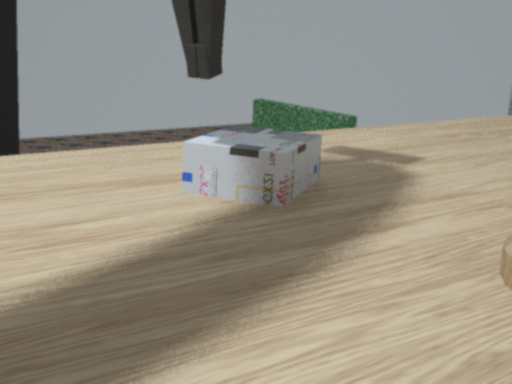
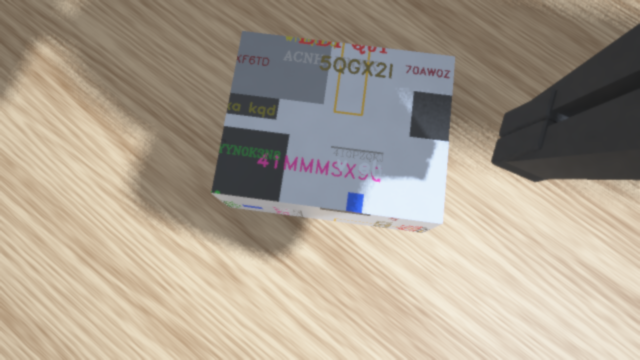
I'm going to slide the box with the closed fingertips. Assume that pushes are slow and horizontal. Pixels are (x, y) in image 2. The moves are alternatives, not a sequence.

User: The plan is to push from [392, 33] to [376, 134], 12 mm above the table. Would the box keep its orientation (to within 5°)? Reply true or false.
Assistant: false

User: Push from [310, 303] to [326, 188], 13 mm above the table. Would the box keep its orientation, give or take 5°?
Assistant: Yes.

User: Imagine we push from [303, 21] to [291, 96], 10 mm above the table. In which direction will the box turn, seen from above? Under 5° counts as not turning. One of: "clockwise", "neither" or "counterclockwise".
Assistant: counterclockwise

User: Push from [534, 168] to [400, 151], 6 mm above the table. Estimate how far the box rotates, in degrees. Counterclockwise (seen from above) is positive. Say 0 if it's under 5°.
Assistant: 0
